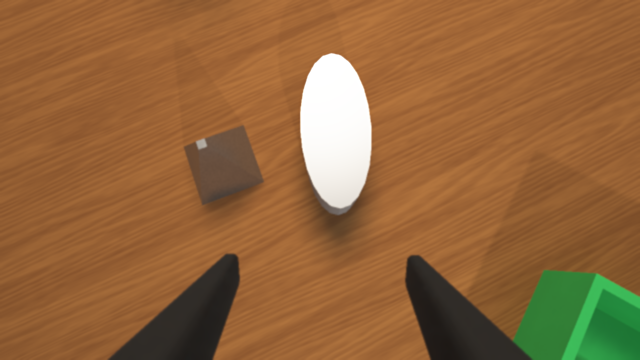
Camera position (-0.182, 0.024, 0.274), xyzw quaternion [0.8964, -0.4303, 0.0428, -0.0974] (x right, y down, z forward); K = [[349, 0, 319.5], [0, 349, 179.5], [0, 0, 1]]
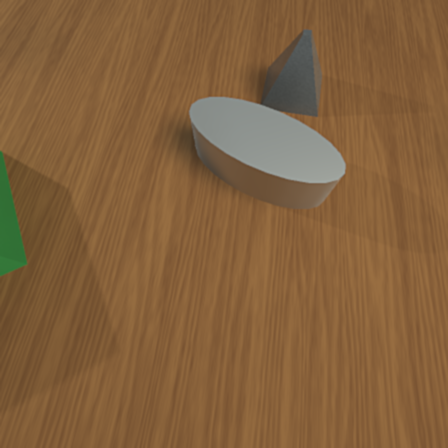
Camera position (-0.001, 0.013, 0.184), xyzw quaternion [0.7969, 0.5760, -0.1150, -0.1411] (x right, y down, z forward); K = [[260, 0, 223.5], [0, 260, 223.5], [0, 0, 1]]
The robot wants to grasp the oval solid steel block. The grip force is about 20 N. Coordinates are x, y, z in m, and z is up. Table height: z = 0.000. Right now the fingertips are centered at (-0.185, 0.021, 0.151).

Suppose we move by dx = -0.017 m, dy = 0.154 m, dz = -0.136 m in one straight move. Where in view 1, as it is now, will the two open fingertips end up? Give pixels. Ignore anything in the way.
(117, 151) and (190, 152)

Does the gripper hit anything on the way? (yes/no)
yes

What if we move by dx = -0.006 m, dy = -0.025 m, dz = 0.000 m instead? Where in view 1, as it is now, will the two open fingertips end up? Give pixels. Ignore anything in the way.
(283, 332) and (456, 334)

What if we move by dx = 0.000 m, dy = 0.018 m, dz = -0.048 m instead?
(235, 241) and (353, 242)

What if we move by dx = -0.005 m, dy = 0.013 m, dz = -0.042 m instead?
(232, 256) and (355, 257)
